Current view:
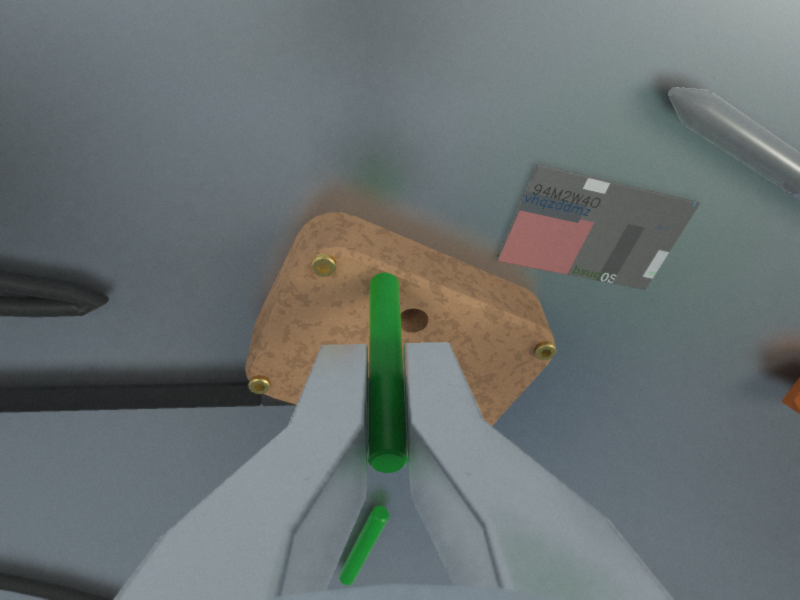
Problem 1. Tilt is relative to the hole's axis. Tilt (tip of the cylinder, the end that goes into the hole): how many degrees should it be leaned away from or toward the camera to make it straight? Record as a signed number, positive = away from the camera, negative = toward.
2.7°
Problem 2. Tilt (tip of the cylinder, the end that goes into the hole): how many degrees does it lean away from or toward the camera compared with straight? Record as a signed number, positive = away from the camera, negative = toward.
-2.7°
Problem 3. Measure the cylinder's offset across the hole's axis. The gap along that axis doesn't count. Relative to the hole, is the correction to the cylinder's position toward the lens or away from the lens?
Away from the lens
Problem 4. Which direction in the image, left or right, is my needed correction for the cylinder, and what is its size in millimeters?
Right, 6.1 mm
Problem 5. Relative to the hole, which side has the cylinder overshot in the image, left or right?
Left
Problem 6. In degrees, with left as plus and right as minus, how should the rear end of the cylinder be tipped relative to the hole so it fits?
-1.7°
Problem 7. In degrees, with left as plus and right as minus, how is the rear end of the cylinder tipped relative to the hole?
+1.7°
